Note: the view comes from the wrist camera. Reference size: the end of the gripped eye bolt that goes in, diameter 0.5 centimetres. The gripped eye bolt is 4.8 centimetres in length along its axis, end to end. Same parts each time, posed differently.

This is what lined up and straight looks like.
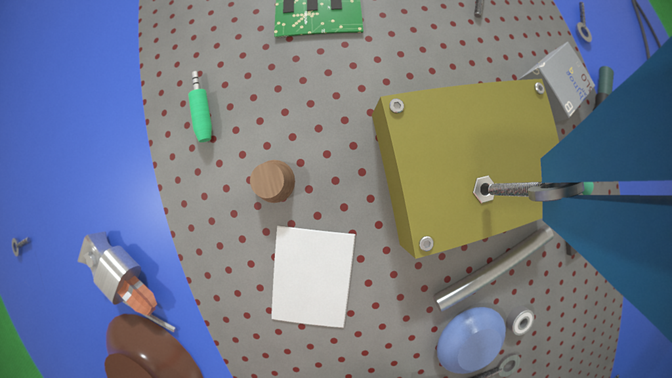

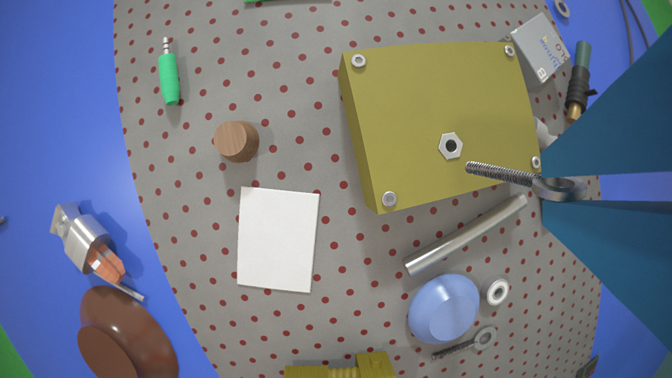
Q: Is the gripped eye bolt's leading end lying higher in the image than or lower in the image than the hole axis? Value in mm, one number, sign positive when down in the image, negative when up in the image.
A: 9
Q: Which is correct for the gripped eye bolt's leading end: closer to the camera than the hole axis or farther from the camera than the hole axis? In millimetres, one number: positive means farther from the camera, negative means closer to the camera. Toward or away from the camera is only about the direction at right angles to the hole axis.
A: 0
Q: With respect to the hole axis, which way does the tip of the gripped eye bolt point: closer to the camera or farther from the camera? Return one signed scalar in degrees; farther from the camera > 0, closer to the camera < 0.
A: -18.8
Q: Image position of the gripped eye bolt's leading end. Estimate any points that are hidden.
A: (468, 167)

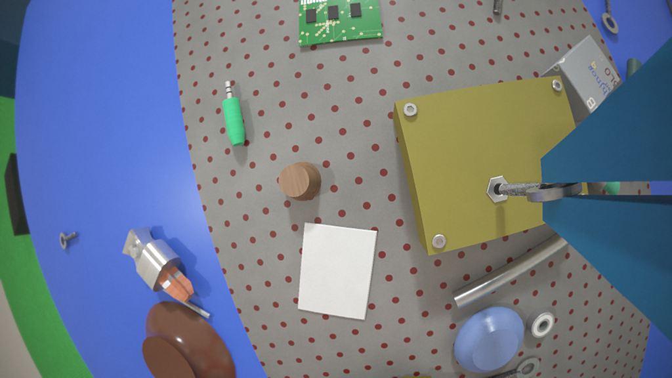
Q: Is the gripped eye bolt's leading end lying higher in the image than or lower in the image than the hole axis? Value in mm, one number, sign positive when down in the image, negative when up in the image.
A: 0
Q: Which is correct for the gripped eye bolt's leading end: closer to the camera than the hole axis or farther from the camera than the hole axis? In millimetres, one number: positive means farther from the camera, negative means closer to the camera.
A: 0
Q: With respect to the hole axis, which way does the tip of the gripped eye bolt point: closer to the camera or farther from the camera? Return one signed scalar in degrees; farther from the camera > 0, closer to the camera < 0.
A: 0.0
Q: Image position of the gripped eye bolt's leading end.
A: (503, 189)

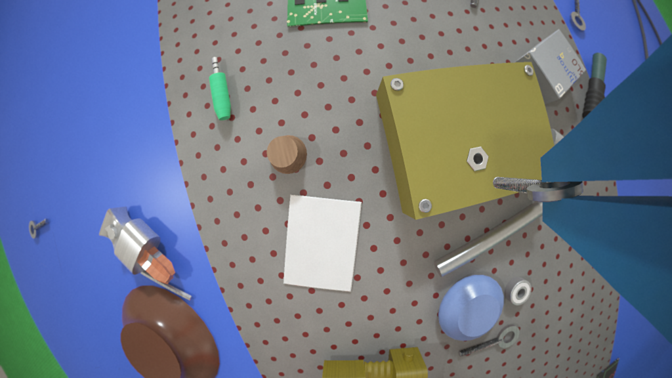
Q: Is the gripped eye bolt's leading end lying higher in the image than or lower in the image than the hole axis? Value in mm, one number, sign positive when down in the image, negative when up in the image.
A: 11
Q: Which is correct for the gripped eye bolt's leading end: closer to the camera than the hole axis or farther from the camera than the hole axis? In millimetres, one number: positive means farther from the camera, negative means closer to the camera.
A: -2
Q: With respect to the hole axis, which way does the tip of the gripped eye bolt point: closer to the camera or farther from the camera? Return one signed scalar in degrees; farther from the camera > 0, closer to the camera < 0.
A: 2.8
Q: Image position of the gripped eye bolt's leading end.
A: (497, 182)

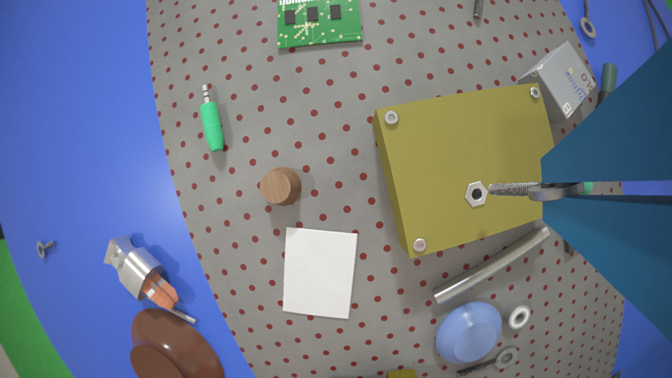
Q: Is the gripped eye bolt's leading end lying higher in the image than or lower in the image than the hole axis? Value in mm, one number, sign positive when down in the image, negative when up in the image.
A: -3
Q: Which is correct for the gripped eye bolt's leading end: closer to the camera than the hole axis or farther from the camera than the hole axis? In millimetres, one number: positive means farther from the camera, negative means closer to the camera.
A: 1
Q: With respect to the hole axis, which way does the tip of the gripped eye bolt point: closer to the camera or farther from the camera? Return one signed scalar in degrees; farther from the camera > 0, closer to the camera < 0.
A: -3.2
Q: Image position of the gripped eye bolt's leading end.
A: (492, 189)
